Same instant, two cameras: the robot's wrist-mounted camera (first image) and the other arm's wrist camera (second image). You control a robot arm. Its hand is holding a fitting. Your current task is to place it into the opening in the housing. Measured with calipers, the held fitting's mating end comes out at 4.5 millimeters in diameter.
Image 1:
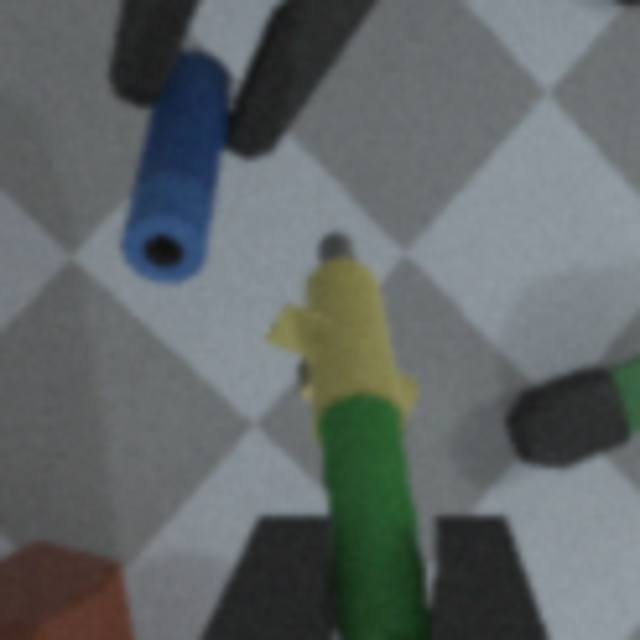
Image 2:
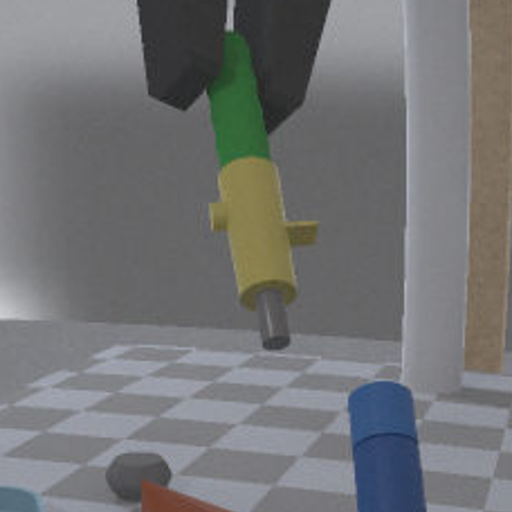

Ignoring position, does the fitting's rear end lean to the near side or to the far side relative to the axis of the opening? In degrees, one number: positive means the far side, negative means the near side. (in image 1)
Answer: -1

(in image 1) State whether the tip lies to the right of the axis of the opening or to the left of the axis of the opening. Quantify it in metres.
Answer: 0.0209 m right

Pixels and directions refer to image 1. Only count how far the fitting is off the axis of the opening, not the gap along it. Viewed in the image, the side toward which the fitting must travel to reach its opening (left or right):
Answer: Left

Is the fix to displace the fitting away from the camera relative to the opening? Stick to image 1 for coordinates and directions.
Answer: Yes

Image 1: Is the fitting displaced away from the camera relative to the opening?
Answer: No

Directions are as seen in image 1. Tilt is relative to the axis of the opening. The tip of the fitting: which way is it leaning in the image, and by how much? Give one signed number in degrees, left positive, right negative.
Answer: 6°
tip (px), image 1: (335, 246)
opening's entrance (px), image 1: (163, 251)
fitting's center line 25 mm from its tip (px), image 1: (353, 378)
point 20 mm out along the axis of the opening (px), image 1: (143, 355)
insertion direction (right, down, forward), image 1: [-0.03, -0.70, 0.72]
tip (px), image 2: (276, 343)
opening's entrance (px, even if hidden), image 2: (379, 397)
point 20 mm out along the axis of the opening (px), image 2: (367, 298)
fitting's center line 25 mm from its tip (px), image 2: (254, 213)
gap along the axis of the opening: 0.0017 m
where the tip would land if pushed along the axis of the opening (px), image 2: (277, 352)
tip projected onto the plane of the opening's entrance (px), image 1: (336, 238)
